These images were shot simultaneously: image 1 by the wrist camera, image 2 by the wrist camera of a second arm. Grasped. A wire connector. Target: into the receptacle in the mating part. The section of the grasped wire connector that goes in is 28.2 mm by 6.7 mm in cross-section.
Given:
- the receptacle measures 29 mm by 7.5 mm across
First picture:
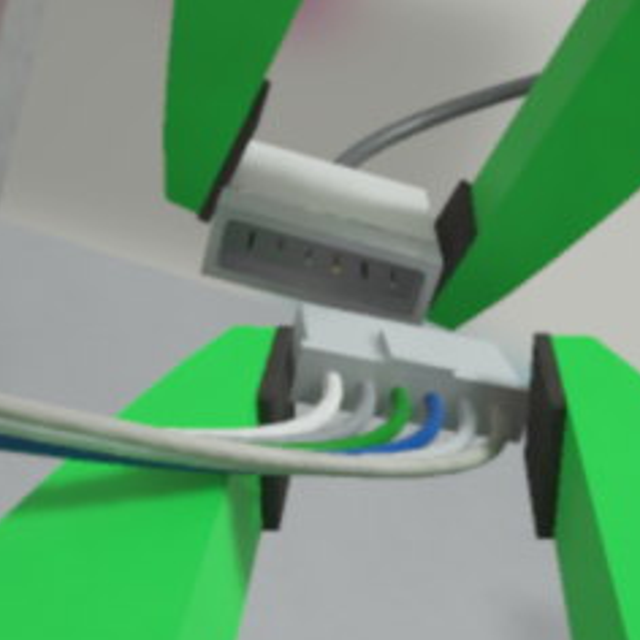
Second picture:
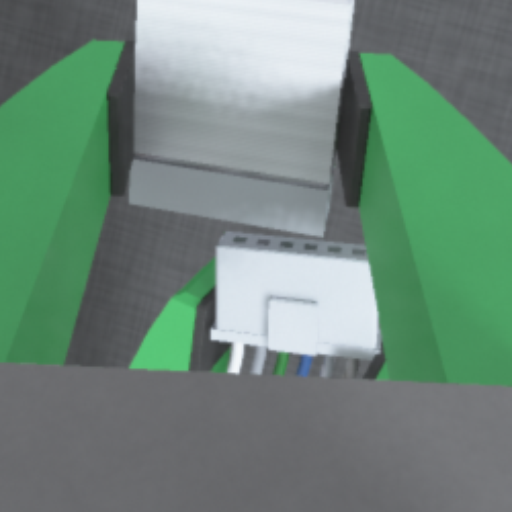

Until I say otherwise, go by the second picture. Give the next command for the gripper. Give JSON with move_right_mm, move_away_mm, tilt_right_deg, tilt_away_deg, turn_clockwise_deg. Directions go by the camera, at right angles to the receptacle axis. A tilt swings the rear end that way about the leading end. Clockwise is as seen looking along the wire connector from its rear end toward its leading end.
{"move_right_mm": -12.2, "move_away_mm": -3.4, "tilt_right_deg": -4, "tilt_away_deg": 6, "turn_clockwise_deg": 1}

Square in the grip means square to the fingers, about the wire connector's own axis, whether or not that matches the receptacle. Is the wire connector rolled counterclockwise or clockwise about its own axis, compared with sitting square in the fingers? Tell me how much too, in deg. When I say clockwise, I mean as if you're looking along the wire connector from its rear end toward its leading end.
clockwise, 14 degrees
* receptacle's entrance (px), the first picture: (321, 269)
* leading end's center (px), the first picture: (393, 345)
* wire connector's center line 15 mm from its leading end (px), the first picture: (411, 387)
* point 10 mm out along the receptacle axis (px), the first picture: (320, 295)
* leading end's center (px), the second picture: (298, 245)
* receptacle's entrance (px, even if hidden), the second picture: (231, 205)
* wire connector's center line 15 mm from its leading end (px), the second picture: (296, 325)
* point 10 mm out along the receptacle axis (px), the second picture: (226, 257)
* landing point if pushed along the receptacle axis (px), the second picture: (303, 203)
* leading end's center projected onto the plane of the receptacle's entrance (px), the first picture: (391, 321)

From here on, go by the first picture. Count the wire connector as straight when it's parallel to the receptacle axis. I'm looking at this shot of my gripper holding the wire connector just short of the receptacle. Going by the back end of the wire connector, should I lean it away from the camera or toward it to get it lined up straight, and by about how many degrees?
Away from the camera, 3°

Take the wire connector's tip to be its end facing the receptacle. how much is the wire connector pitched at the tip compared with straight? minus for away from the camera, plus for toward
-3°
